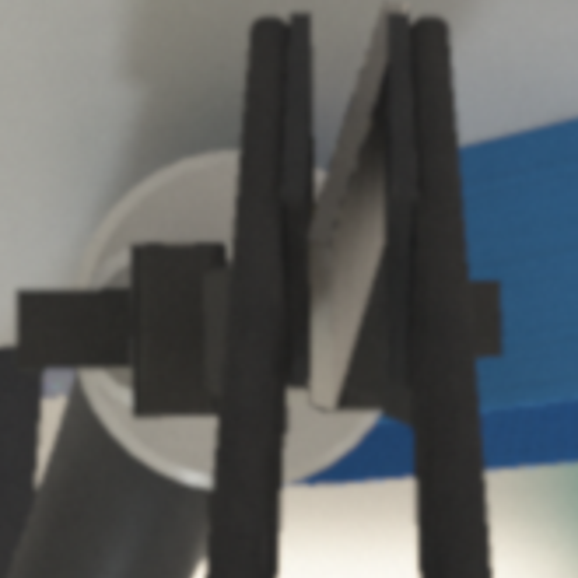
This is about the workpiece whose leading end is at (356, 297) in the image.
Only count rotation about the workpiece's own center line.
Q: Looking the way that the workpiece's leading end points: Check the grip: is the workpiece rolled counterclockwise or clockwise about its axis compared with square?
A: Clockwise
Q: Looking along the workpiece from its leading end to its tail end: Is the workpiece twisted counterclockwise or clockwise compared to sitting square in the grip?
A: Counterclockwise
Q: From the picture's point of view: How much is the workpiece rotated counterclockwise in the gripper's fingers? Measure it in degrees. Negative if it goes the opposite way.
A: -15
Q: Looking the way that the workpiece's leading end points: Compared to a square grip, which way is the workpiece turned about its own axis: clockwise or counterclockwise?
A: Clockwise
